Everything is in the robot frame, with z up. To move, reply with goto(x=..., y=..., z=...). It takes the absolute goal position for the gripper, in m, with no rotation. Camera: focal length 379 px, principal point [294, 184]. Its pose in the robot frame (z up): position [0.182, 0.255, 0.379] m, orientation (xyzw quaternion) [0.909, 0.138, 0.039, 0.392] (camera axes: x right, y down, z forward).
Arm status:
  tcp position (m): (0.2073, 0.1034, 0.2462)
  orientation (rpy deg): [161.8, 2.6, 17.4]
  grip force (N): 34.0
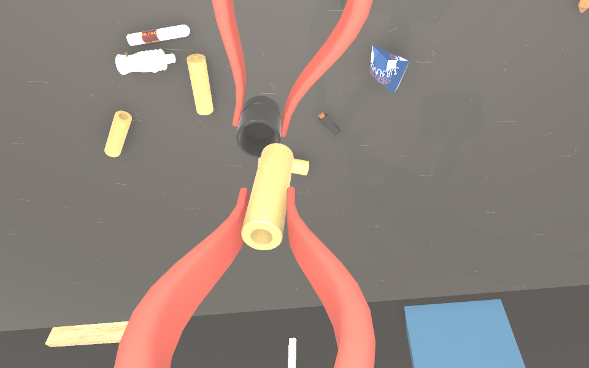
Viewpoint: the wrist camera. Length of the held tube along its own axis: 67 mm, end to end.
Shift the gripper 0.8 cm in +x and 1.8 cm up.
goto(x=0.2153, y=0.1034, z=0.2642)

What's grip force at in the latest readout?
34.0 N

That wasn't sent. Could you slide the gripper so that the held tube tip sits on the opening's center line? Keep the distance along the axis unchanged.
goto(x=0.1941, y=0.1063, z=0.2457)
